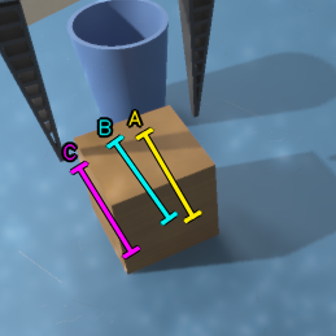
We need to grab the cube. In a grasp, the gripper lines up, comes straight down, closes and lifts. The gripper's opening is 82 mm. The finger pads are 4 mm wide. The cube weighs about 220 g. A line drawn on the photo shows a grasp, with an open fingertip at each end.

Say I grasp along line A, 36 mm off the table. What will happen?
It's held firmly, and lifts cleanly.
